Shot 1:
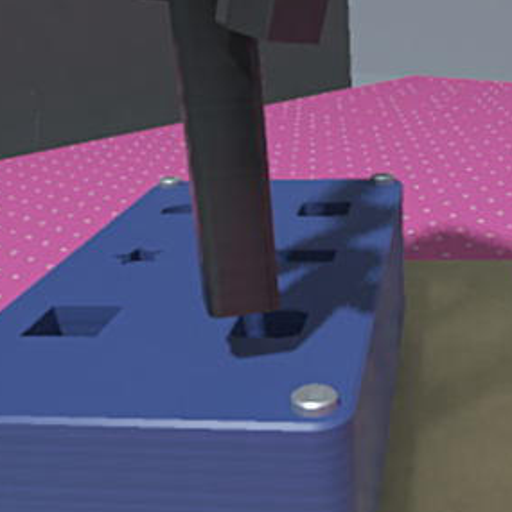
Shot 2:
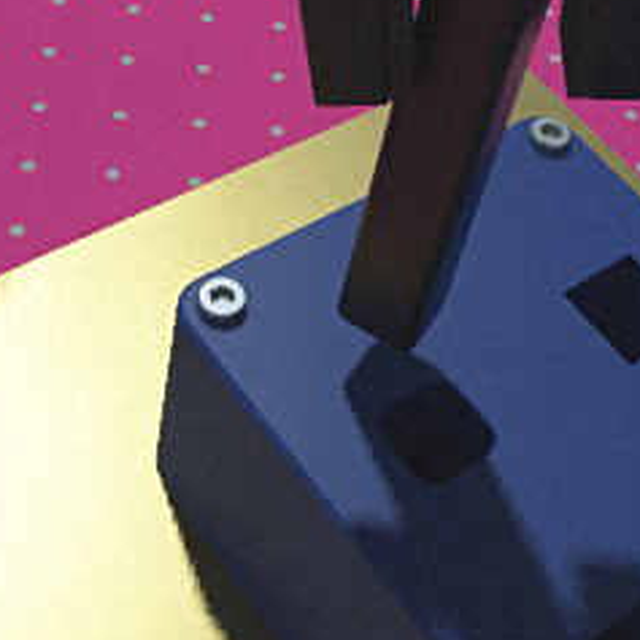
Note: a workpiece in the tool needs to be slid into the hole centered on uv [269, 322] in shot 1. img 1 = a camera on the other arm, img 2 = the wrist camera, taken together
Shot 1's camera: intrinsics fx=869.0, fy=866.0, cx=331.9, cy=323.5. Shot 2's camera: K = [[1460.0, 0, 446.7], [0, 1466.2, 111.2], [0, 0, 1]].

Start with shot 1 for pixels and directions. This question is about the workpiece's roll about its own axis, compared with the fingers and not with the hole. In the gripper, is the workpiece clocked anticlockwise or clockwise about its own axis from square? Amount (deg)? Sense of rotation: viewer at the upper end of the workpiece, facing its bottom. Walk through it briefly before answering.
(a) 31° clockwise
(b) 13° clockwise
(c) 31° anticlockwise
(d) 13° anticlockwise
Across its bottom, its midline runs from [205, 306] to [275, 297]
Square in the fingers, that would run from [212, 312] to [267, 291]
So it's rolled about 31° clockwise
So: a
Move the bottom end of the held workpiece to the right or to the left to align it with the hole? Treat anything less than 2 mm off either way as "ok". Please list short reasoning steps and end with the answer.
Bottom at [240, 302], hole at [269, 322]
Gap along the axis ≈ 9.2 mm
Pushed straight in, it lands at [246, 355]
Its miss has a component of 26.1 px to the left
Scale that way ≈ 6.11 px/mm
Offset = 26.1 / 6.11 = 4.3 mm
So: right
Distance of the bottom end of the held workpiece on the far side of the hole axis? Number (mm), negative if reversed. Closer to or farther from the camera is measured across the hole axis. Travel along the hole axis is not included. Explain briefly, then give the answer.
Shot 1: bottom at [240, 302], hole at [269, 322]
Shot 2: bottom at [391, 304], hole at [436, 429]
Let g be the gap along the axis, d the offset away from shot 1's camera, and s the offset to the right in shot 1
s ≈ -4.3 mm
In shot 1 it looks 3.5 mm out along the axis: 0.92 g + 0.39 d + 0.01 s = 3.5
In shot 2 it looks -10.7 mm across the axis (right is positive): 0.95 d - 0.31 s = -10.7
Solving: g = 9.2 mm, d = -12.7 mm
So: -12.7
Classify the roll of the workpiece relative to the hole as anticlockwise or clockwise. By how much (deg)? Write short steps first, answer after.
Across its bottom, its midline runs from [205, 306] to [275, 297]
Matched to the hole, that would run from [206, 301] to [275, 302]
So it's rolled about 22° anticlockwise
So: anticlockwise, 22°
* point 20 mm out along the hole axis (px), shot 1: [259, 209]
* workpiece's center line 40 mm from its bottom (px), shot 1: [214, 28]
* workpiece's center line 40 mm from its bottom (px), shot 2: [463, 74]
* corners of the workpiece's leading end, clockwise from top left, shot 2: [375, 255], [449, 297], [408, 357], [330, 311]
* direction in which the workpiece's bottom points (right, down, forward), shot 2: [-0.21, 0.69, 0.69]
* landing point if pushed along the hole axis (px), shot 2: [377, 347]
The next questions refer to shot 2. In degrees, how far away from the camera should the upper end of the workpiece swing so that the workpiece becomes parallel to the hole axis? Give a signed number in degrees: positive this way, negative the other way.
0
